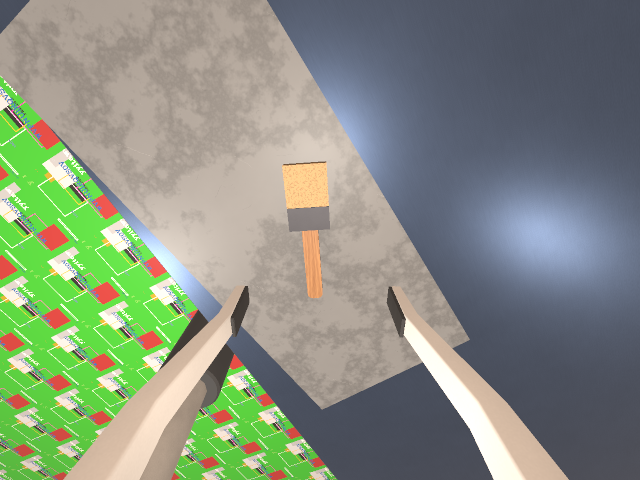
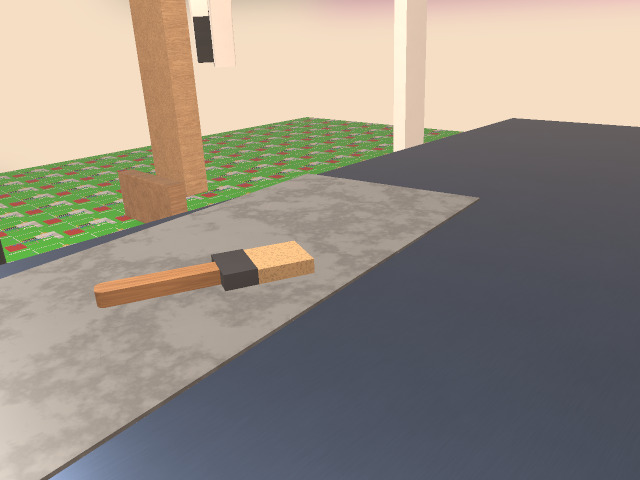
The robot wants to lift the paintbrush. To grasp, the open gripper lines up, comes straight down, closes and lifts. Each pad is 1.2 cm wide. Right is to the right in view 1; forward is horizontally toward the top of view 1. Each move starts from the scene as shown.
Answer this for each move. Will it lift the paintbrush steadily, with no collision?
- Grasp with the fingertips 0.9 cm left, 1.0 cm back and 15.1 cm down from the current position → Yes.
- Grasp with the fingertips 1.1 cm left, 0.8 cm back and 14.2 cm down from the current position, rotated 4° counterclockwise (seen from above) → No.
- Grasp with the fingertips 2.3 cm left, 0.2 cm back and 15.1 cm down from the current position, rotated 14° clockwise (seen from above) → Yes.
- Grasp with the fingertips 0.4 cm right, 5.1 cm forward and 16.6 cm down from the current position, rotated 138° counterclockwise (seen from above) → No.
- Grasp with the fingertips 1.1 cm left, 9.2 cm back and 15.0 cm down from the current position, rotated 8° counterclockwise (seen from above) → Yes.
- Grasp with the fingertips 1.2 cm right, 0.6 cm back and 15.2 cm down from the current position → No.
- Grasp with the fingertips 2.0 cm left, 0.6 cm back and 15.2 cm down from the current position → Yes.
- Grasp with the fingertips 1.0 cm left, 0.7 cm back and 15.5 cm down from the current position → Yes.
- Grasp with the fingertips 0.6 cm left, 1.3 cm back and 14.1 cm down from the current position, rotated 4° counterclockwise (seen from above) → No.
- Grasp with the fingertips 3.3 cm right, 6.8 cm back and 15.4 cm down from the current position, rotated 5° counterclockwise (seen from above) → No.
